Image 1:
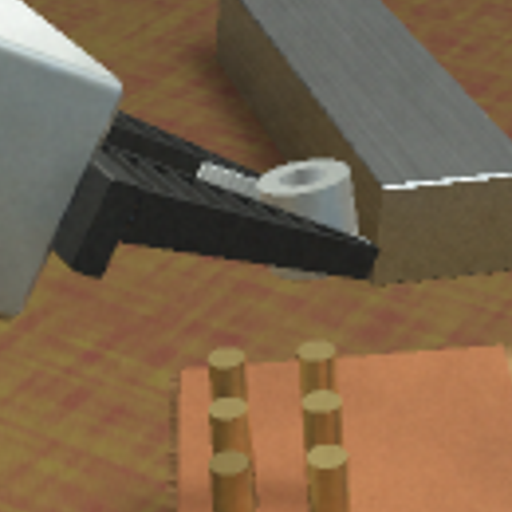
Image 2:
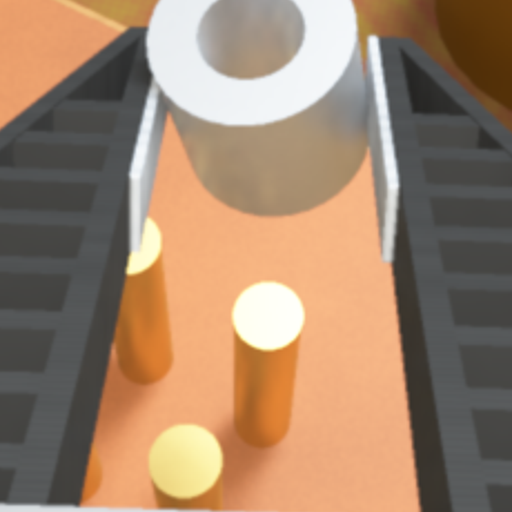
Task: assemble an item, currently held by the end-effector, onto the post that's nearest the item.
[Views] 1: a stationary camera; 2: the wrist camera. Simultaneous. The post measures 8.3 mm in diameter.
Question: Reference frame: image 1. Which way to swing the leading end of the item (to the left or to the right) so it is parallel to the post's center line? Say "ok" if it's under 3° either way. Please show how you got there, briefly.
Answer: Leading end at [315, 262]
10 mm back along its center line: [308, 214]
If it were straight, that would be at [313, 217]
The difference has a component of 4.5 px to the left
At about 5.42 px/mm, that's 4.5 / 5.42 = 0.8 mm
Its back end leans asin(0.8 / 10) = 5° that way, so its leading end points to the right
Answer: left
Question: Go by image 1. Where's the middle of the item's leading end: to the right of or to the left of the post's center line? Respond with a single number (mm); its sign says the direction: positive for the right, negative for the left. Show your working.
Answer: Leading end at [315, 262], post at [327, 456]
Gap along the axis ≈ 46.0 mm
Pushed straight on, it lands at [326, 456]
Its miss has a component of 0.2 px to the left
Scale that way ≈ 4.98 px/mm
Offset = 0.2 / 4.98 = 0.0 mm
Answer: 0.0
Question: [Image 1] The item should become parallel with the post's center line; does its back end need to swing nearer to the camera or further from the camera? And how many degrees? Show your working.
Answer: If it were straight, the item would be seen about 60° from end-on
It's seen about 67° from end-on
Its back end leans 67 - 60 = 7° further from the camera, so its leading end points nearer to the camera
Answer: nearer, 7°
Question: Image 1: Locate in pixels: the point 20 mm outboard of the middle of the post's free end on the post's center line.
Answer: [322, 375]
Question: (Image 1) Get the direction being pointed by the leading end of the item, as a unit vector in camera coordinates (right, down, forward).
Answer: [0.23, 0.88, 0.43]
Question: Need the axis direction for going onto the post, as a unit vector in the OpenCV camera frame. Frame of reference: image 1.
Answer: [0.17, 0.81, 0.56]
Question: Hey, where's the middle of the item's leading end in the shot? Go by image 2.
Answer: [278, 133]
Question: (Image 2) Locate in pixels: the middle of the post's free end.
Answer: [268, 315]
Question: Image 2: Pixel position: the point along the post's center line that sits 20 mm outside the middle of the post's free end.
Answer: [272, 248]
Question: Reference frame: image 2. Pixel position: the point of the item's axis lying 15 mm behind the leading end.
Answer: [255, 49]
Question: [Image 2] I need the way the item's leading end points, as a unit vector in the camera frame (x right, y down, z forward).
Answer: [0.11, 0.51, 0.85]
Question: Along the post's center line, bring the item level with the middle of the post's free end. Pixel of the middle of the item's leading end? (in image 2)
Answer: [268, 315]
